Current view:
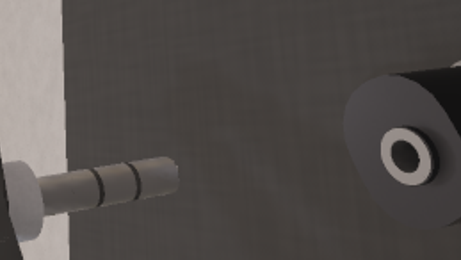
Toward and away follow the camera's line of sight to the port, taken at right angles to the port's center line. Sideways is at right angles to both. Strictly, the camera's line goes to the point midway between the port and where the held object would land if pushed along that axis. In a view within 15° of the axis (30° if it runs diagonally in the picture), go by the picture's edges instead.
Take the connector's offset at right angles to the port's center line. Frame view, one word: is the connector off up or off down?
up
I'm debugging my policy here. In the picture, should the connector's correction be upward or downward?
Downward
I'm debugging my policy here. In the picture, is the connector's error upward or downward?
Upward
